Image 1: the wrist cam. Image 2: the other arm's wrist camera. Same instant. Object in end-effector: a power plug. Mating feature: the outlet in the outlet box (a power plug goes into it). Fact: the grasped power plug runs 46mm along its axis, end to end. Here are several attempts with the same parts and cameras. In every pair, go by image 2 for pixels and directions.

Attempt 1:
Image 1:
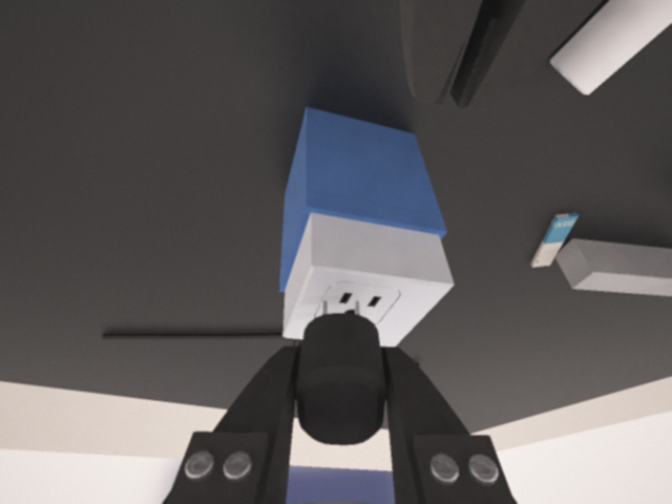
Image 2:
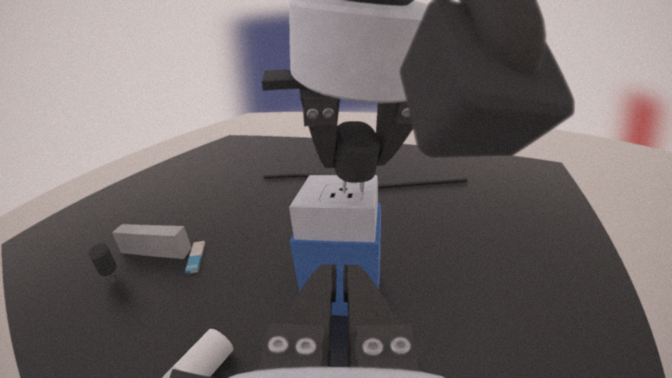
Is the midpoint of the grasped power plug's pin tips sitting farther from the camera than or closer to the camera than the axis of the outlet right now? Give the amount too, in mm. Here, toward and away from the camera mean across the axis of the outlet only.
closer, 1.1 mm
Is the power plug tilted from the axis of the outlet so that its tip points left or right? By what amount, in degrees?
left, 6°
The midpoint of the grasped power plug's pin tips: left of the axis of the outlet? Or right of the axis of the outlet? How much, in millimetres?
right, 6.9 mm
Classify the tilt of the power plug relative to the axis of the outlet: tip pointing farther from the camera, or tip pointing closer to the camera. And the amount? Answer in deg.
farther, 20°
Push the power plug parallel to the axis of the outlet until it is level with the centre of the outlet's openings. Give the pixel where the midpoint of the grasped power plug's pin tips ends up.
(351, 192)

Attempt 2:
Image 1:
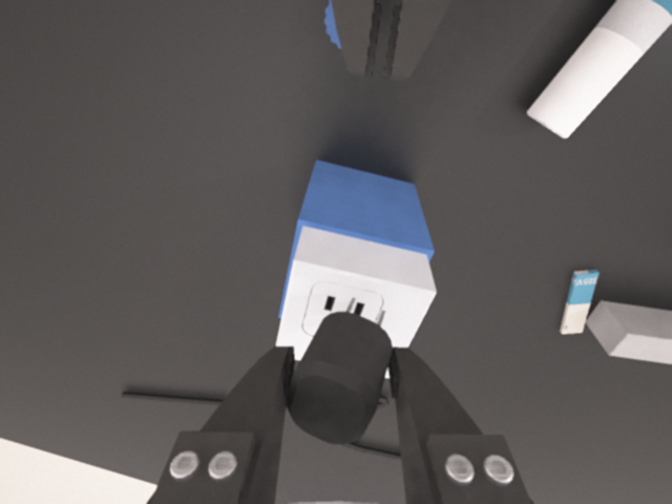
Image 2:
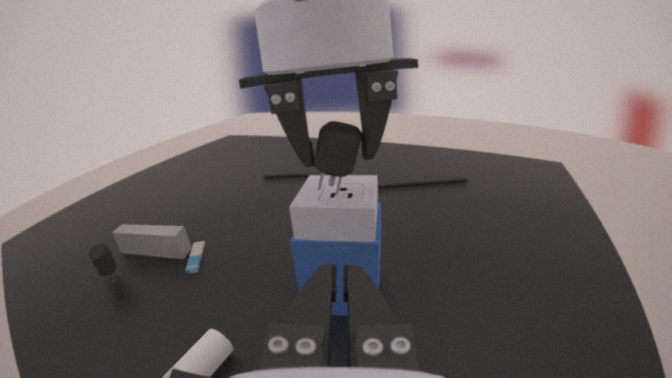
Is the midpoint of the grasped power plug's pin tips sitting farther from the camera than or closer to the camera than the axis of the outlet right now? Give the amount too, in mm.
closer, 5.8 mm
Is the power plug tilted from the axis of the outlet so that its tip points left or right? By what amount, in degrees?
left, 15°
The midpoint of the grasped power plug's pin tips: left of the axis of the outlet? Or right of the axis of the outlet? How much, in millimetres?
left, 9.1 mm
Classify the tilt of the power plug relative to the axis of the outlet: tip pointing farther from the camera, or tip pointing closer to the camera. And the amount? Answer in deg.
farther, 3°
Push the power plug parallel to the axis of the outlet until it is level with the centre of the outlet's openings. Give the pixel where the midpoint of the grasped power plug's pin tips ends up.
(330, 196)

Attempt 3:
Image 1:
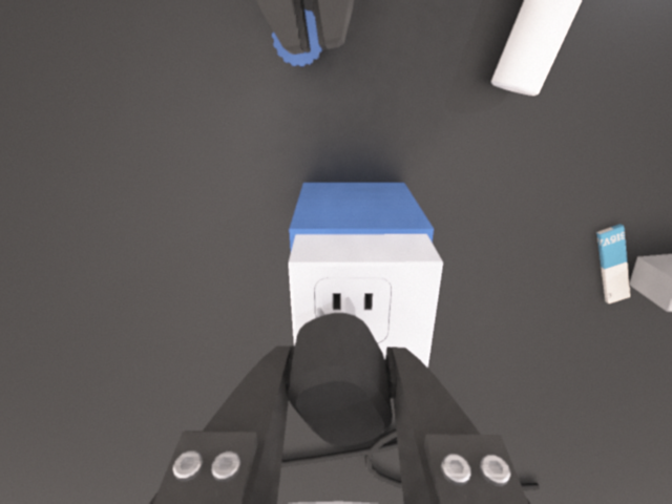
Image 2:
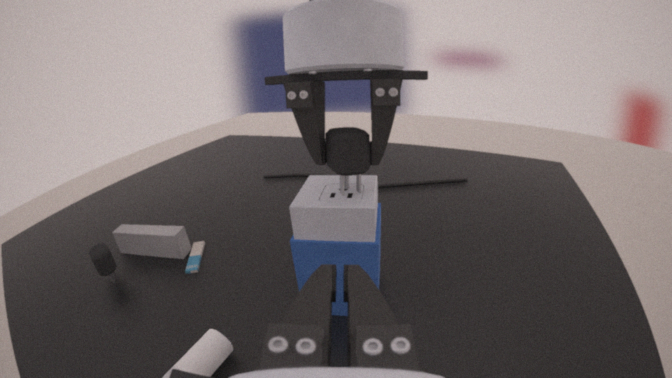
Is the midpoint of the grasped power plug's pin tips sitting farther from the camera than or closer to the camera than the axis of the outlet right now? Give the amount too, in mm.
farther, 0.7 mm
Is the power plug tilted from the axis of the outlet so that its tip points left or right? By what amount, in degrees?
left, 2°
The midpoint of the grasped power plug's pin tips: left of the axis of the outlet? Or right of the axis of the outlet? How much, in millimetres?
right, 4.7 mm
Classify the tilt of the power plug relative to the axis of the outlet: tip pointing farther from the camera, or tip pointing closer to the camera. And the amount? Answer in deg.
closer, 4°
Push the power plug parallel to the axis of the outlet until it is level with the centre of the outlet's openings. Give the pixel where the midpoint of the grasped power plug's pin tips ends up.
(348, 191)
